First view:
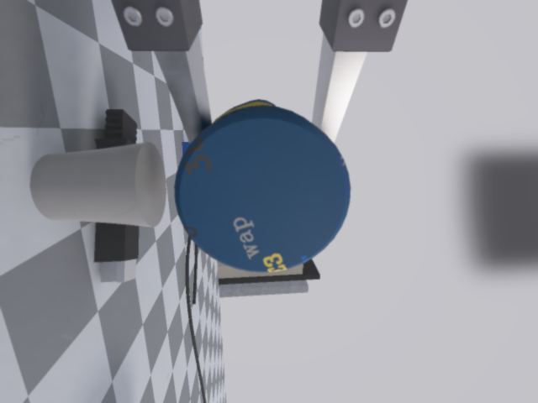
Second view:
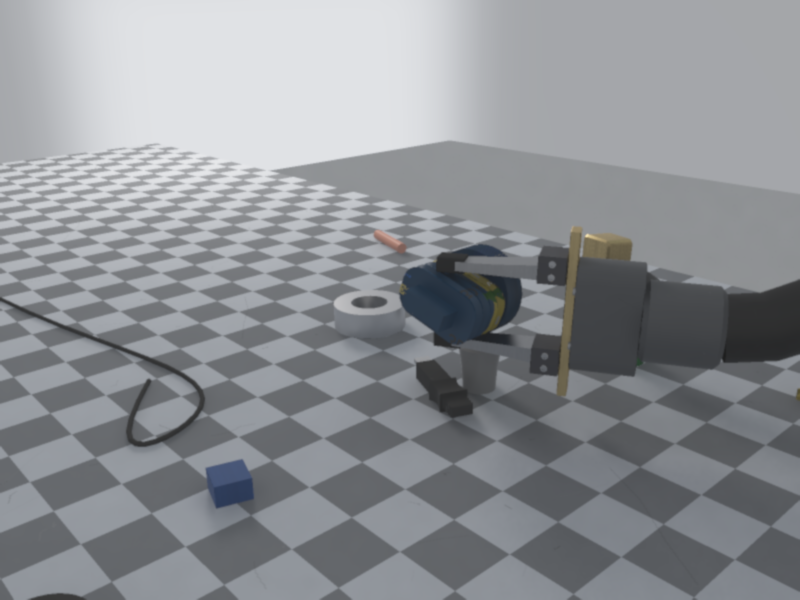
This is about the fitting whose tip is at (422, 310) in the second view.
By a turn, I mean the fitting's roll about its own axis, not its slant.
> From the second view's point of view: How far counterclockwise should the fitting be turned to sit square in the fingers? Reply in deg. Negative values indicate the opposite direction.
19
